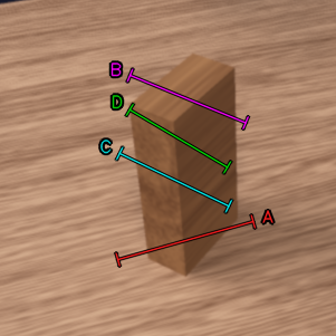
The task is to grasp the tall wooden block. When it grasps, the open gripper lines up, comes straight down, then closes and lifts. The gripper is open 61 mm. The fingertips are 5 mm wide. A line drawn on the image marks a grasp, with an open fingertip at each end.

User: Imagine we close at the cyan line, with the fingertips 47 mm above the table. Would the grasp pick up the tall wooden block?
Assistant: Yes
